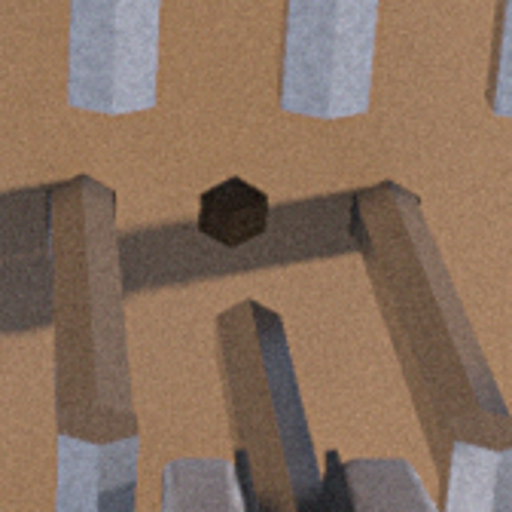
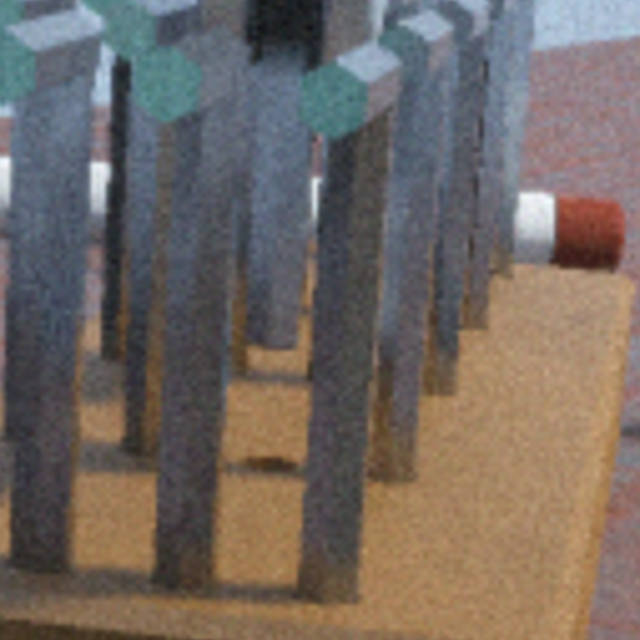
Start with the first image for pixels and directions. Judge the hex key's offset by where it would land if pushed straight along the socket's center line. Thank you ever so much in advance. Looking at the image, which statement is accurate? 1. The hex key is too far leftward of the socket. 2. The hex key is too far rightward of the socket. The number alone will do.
1
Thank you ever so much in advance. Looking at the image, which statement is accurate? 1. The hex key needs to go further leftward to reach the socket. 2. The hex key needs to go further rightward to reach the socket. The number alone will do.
2
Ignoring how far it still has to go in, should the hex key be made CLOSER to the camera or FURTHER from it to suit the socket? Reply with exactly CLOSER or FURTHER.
CLOSER
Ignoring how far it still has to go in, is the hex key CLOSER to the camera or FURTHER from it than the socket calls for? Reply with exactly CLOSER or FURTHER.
FURTHER
